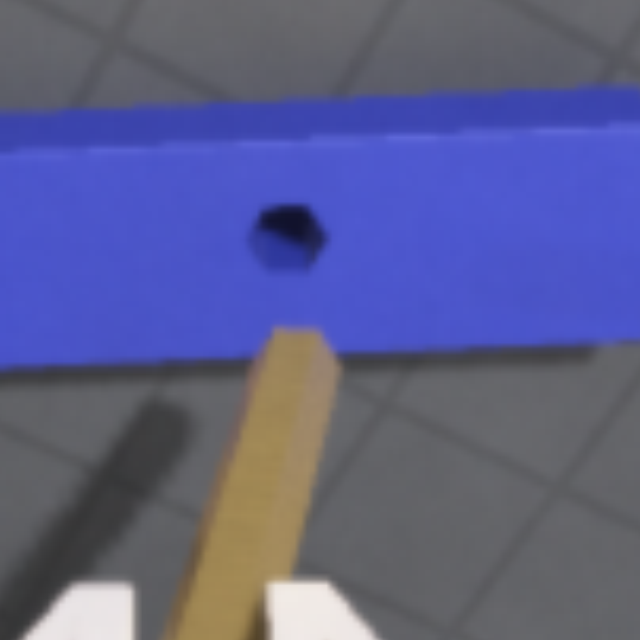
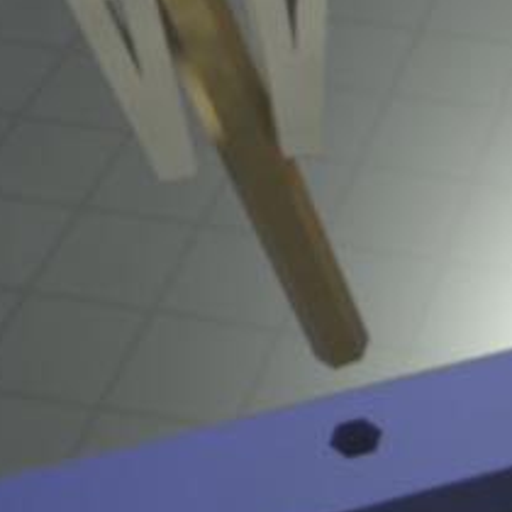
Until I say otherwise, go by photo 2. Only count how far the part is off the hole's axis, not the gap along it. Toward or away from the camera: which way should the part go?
Away from the camera
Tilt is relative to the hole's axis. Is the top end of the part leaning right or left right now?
Left
